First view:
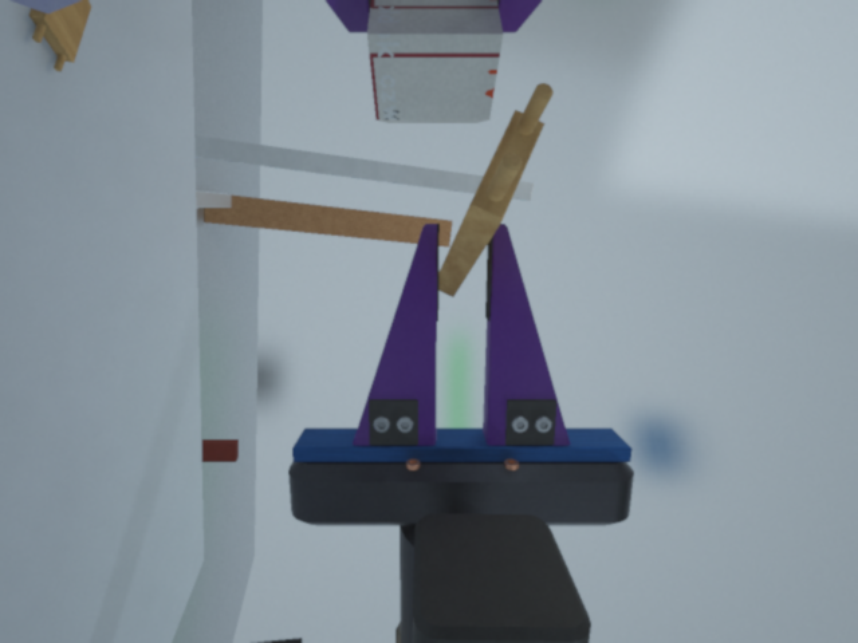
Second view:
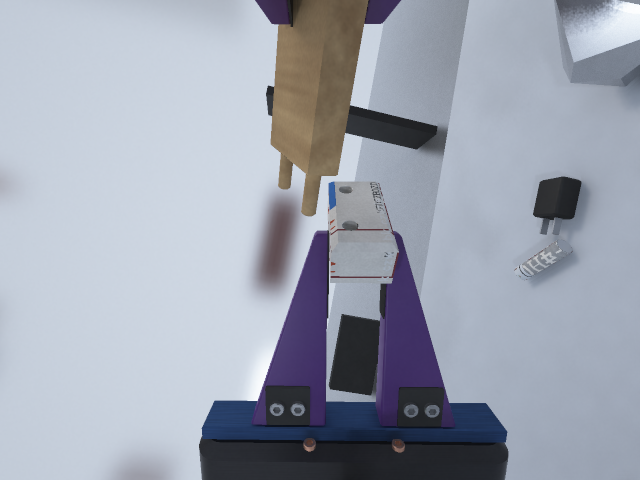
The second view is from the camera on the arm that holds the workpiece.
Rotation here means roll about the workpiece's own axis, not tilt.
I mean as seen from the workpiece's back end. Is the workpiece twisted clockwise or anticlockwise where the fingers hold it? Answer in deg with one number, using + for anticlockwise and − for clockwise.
24
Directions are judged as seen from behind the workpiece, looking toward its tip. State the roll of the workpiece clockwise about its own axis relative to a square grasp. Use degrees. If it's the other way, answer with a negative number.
-24
